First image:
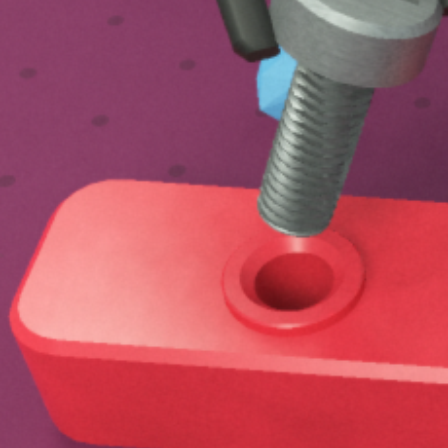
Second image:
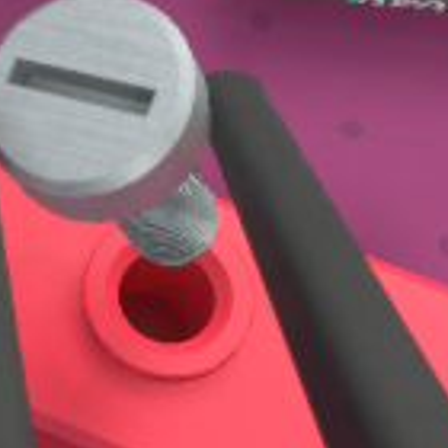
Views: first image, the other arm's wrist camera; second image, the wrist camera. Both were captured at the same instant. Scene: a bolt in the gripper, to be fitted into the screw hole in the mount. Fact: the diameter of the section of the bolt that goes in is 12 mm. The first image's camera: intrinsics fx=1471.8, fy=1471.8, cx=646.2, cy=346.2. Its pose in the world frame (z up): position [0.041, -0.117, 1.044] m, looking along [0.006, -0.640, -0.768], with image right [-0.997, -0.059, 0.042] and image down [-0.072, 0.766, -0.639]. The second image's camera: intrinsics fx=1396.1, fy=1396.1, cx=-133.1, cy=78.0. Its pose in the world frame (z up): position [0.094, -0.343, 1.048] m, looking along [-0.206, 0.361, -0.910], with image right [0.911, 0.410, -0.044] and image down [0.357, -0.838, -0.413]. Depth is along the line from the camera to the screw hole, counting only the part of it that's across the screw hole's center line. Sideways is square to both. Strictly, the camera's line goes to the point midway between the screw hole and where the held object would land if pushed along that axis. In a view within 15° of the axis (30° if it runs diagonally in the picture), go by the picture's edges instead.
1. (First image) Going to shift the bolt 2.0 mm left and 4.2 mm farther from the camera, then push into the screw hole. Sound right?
No. Tilt the bolt's upper end 21° left, pivoting on its leading end. Then make that move, and slide it straight in.
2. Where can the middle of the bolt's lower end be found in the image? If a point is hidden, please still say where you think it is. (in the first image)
(293, 213)
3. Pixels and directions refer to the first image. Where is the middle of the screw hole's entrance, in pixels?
(292, 273)
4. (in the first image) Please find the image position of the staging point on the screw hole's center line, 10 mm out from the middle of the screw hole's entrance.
(283, 231)
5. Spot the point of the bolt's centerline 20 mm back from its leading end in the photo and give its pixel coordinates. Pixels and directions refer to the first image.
(324, 114)
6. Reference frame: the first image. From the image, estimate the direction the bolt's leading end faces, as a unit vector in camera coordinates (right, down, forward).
[-0.38, 0.67, 0.64]
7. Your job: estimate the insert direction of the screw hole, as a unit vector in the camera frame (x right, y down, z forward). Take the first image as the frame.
[-0.04, 0.64, 0.77]
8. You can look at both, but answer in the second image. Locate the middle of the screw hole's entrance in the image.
(168, 292)
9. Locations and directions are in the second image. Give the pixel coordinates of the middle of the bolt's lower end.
(173, 221)
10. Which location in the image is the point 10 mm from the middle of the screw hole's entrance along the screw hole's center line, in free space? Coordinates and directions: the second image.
(180, 271)
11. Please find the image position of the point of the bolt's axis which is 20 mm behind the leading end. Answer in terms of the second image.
(135, 167)
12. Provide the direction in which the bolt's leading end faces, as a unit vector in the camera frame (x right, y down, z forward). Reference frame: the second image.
[0.40, 0.40, 0.83]
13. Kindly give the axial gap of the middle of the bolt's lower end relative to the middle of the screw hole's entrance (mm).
17.6
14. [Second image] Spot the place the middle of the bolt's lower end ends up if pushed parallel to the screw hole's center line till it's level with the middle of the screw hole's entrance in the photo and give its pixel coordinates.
(153, 262)
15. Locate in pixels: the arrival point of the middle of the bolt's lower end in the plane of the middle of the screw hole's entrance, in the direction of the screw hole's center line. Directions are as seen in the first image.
(308, 288)
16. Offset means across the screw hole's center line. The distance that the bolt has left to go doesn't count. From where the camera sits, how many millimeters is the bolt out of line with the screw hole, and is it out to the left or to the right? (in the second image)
3.7 mm, to the left
